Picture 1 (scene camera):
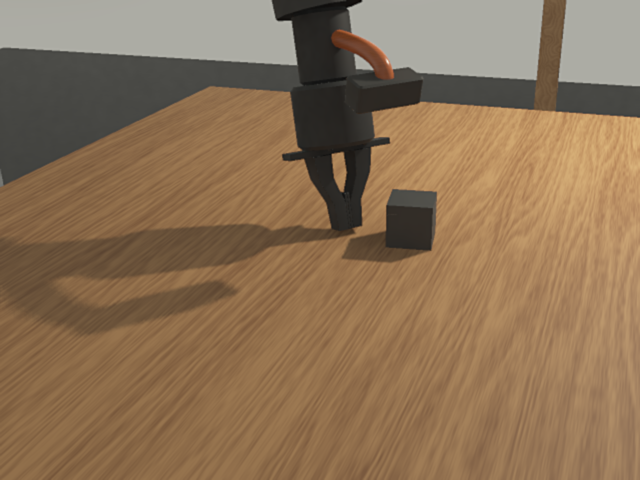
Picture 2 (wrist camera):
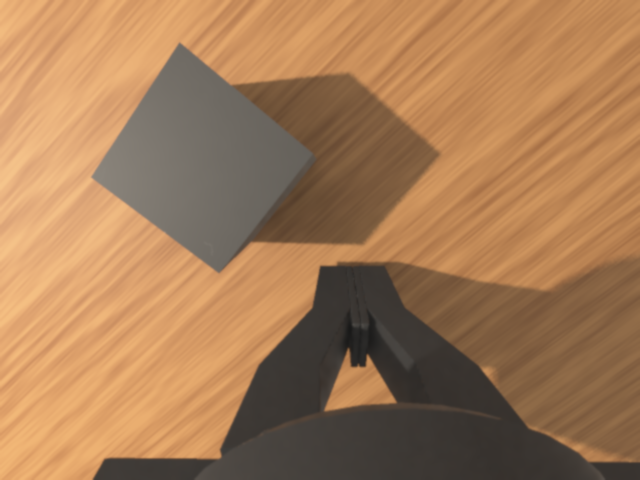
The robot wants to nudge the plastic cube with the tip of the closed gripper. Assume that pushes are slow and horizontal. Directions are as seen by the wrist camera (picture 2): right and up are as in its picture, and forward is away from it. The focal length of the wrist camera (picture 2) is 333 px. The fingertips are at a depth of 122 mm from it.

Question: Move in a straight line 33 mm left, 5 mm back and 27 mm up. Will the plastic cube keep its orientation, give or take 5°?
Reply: No.

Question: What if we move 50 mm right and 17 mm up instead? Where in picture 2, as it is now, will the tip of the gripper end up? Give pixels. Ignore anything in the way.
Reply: [487, 238]

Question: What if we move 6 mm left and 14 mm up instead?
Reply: [335, 247]

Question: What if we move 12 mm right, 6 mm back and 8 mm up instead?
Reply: [387, 264]

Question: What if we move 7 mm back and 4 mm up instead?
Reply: [353, 276]
